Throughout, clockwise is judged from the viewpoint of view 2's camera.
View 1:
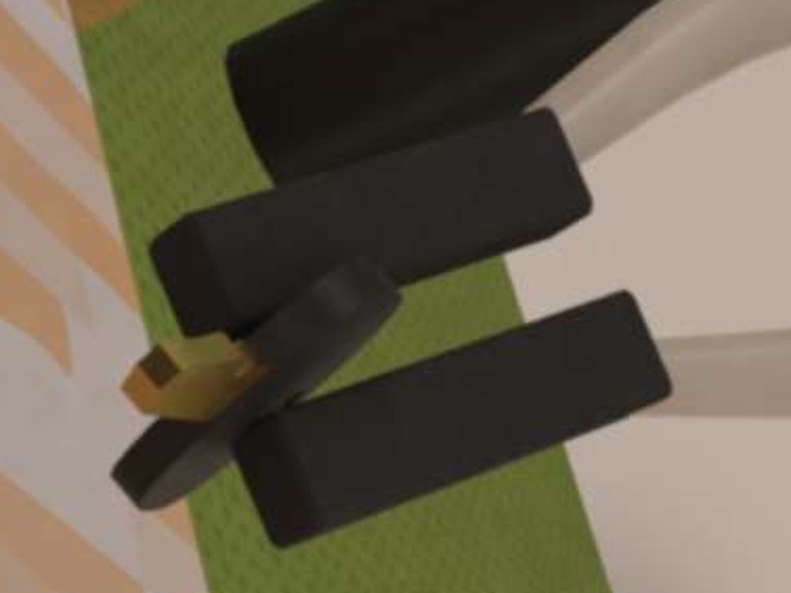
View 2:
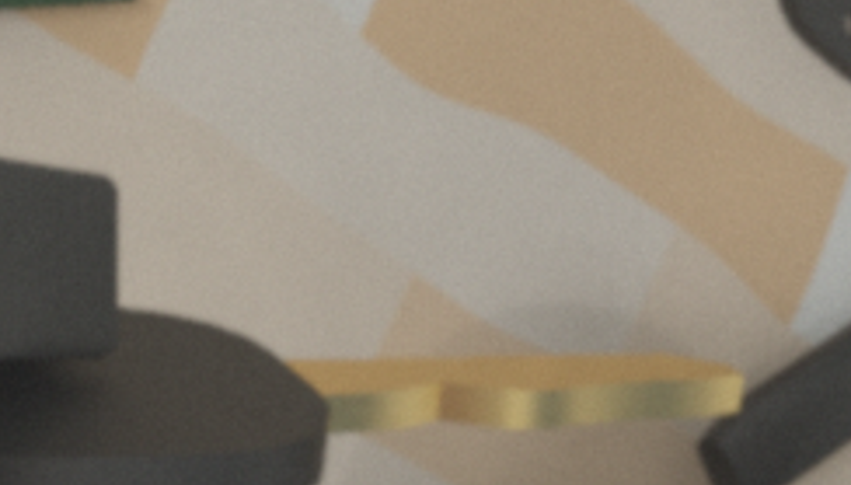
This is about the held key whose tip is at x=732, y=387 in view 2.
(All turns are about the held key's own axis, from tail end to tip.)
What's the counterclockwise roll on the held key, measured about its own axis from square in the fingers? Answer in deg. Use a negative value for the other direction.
-17.6
